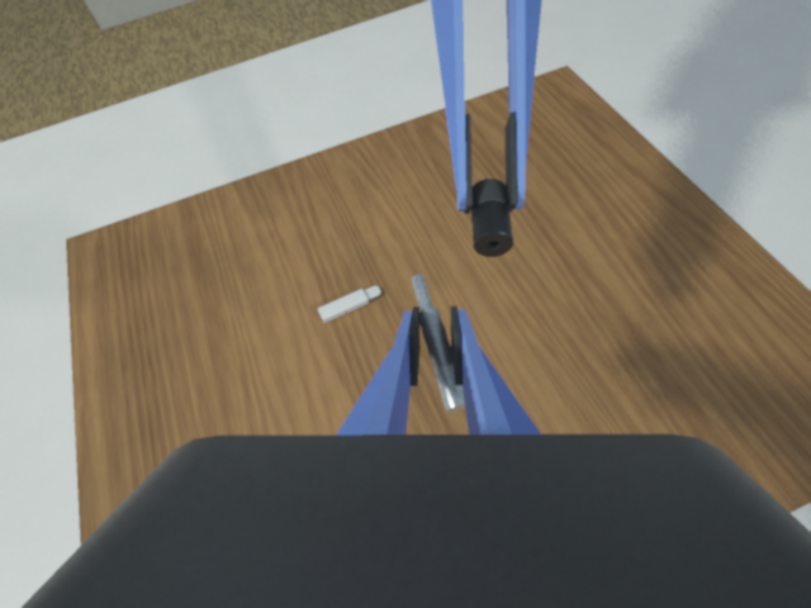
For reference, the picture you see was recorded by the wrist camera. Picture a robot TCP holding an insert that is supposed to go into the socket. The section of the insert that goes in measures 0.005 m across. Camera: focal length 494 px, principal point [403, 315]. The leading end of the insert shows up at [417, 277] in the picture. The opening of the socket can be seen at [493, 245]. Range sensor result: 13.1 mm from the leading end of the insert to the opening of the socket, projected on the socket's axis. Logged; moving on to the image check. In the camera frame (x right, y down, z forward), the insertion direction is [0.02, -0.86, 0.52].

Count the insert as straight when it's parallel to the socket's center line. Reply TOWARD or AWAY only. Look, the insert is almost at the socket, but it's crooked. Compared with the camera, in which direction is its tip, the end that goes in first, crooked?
TOWARD
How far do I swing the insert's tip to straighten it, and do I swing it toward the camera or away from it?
8.1°, away from the camera
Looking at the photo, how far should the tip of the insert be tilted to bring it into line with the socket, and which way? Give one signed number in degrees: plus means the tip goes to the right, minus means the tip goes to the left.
14.6°
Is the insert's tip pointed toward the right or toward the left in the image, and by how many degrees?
Toward the left, 14.6°
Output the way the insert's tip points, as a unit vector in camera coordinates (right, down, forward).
[-0.25, -0.88, 0.41]
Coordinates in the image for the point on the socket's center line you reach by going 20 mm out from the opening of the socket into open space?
[497, 287]
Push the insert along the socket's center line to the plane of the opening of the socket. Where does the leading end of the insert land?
[417, 251]
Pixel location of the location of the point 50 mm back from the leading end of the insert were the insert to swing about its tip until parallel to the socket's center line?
[416, 398]
